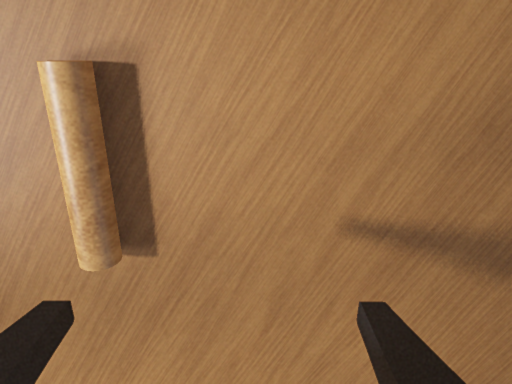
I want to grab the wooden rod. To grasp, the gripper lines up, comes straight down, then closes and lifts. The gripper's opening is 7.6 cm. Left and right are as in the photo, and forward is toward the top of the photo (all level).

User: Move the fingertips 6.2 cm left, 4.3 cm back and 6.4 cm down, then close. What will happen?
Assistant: The fingers miss it, and close on air.

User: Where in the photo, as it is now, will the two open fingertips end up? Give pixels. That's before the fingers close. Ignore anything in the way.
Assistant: (23, 292) and (183, 292)

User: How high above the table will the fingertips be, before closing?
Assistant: 1.5 cm
